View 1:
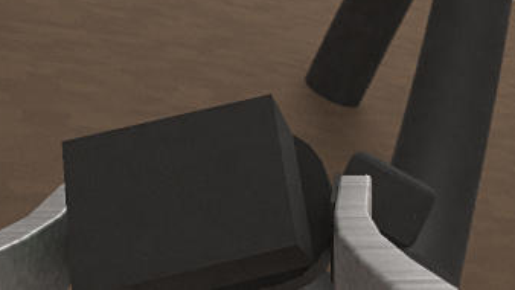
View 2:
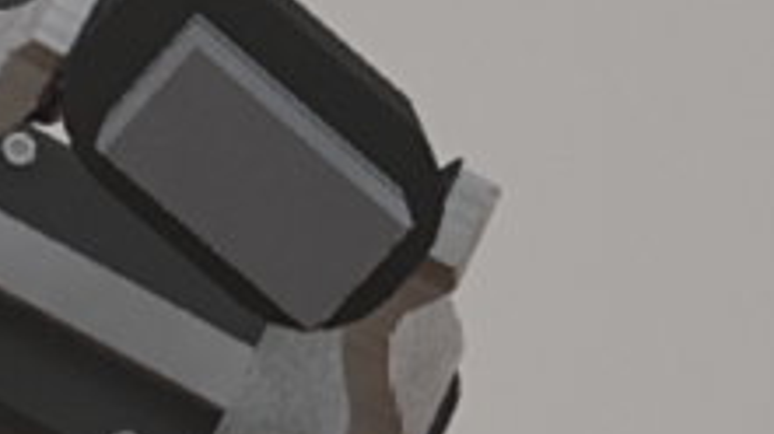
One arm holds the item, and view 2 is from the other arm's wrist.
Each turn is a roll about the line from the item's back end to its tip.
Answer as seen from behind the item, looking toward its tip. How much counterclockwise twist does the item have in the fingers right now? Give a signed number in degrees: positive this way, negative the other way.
+12
